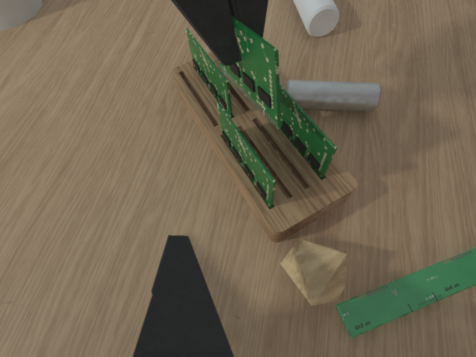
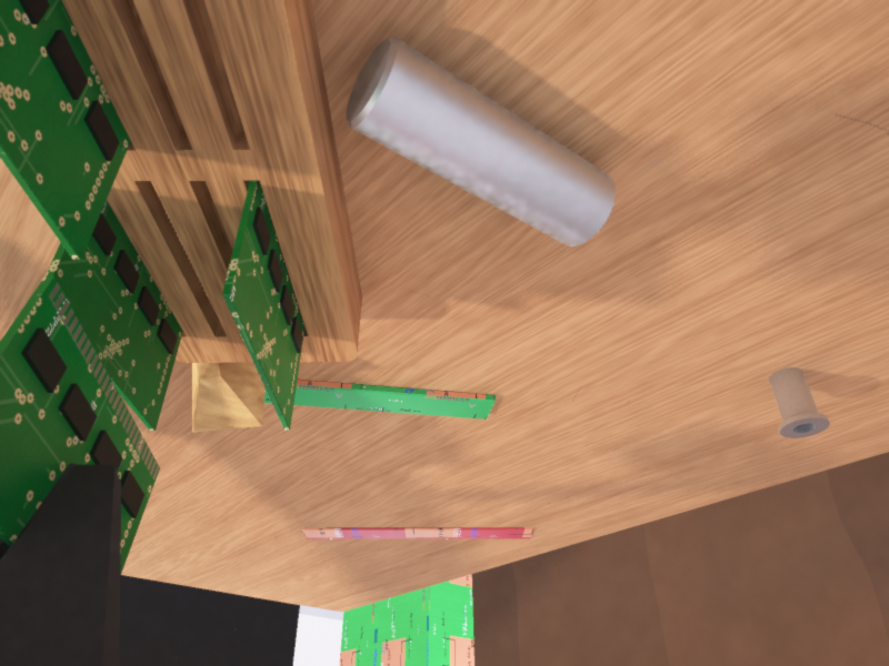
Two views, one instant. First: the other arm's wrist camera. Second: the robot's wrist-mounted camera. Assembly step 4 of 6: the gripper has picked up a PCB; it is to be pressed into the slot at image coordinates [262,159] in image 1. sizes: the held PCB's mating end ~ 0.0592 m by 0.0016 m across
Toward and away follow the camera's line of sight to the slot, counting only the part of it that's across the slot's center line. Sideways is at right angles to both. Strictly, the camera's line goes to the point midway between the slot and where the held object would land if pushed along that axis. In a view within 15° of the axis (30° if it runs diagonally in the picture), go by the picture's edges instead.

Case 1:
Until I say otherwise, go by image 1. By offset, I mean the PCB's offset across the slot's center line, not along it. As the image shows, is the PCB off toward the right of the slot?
No
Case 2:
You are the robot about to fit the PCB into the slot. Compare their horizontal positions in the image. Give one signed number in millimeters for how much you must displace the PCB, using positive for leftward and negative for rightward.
-8 mm
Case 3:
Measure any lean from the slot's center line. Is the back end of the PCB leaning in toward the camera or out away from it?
away
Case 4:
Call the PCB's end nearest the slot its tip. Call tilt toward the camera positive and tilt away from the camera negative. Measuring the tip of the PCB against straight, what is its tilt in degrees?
+9°
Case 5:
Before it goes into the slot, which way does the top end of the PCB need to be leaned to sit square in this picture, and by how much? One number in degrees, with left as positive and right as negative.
-6°
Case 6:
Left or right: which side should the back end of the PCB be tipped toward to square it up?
Right
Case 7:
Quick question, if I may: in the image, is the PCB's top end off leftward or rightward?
It is off 6° leftward.
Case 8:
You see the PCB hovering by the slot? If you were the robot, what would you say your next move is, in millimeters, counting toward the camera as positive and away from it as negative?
+12 mm
